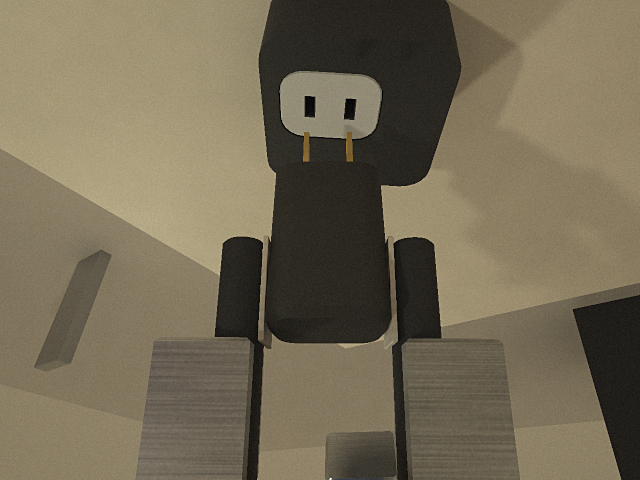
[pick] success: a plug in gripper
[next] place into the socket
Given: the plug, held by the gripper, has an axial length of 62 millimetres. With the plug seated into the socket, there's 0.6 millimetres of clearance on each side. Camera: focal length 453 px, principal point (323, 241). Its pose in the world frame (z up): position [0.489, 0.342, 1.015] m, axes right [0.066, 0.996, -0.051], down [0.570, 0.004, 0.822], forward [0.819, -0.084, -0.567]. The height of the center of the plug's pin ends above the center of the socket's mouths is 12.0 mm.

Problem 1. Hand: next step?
Tilt the plug's tail end 3° to the left and 2° nearer to the camera, pivoting on its tip. Turn it 2° clockwise, as seen from its tail end. Move the plug 1.7 mm nearer to the camera. Then push it straight in.
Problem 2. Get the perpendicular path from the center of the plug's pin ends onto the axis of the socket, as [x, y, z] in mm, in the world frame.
[-1.7, 0.2, 0.0]
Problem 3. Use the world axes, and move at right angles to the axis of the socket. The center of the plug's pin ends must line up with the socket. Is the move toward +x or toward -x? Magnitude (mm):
1.7 mm -x
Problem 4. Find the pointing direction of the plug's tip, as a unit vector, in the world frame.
[-0.05, -0.04, -1.00]
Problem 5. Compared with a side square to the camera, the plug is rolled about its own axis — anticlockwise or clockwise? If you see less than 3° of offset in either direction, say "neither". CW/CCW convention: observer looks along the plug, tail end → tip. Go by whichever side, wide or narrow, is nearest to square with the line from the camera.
neither
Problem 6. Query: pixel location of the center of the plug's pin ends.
(327, 138)
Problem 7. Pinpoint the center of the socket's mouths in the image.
(330, 108)
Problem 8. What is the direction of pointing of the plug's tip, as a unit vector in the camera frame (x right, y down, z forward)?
[0.00, -0.85, 0.53]
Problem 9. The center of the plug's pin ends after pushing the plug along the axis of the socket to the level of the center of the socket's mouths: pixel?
(329, 112)
